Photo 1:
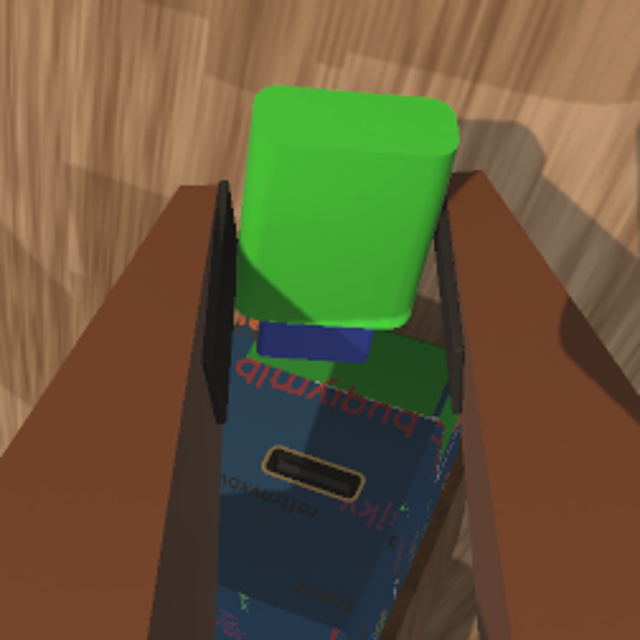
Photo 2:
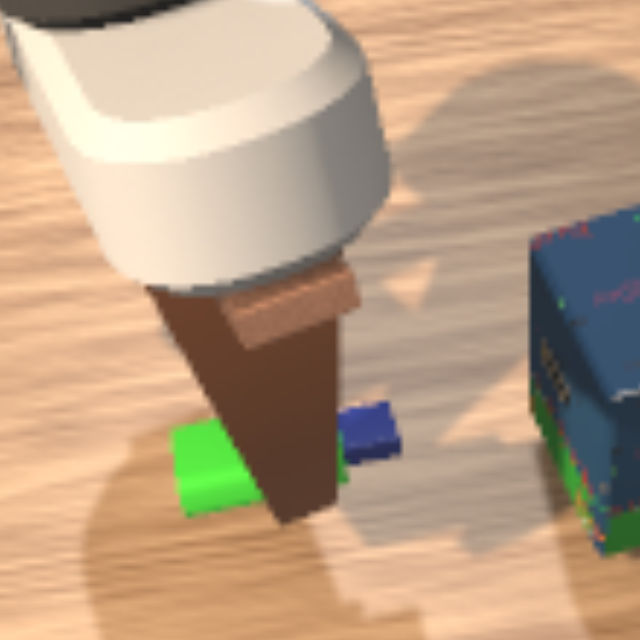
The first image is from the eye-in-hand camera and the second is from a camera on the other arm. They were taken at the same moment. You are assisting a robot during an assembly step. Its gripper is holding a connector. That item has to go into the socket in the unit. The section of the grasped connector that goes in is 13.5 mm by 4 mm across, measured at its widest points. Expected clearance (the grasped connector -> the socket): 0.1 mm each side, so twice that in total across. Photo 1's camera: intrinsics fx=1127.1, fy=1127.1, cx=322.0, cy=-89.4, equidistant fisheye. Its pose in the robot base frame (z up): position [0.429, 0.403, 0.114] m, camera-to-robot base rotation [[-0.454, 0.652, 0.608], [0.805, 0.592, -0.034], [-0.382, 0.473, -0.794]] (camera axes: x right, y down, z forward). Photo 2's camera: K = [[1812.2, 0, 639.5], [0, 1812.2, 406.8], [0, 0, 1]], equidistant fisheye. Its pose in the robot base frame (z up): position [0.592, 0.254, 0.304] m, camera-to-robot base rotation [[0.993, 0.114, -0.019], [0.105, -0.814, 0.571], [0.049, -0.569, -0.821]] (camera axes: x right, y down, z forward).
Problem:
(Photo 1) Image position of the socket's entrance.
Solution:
(313, 473)

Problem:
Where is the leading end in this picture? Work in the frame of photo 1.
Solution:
(311, 347)

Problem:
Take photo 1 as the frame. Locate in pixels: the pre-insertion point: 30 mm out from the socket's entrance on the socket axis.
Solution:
(312, 351)

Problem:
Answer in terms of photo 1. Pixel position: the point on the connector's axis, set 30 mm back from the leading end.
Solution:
(343, 186)

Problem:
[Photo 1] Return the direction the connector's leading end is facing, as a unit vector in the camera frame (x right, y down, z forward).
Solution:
[-0.12, 0.83, 0.55]

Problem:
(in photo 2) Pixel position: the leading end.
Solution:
(395, 427)

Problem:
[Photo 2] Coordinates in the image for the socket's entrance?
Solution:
(556, 376)

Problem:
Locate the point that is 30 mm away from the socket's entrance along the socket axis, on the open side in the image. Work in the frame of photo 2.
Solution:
(400, 426)

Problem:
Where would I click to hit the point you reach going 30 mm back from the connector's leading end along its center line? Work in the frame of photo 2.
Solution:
(231, 461)

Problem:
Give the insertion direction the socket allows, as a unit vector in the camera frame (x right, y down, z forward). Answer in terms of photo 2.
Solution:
[0.92, -0.30, 0.26]

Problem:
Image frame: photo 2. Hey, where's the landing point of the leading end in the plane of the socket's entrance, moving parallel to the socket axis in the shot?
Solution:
(556, 376)

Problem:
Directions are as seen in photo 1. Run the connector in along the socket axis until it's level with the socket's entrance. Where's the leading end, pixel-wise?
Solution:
(312, 473)

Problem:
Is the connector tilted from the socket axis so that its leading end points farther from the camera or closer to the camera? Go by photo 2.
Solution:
closer

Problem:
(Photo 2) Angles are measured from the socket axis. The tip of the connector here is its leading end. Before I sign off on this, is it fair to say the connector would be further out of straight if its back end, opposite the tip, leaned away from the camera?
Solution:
Yes

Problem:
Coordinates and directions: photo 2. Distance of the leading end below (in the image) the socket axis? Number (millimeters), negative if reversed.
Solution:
0

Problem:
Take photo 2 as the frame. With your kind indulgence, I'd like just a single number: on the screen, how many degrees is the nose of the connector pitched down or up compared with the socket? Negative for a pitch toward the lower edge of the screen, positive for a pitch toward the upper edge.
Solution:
-5.9°

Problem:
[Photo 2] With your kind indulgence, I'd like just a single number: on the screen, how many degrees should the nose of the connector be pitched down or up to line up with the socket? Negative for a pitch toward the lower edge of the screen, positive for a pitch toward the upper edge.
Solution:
+5.9°

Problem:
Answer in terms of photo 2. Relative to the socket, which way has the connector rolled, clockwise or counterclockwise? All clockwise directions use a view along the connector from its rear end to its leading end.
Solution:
counterclockwise
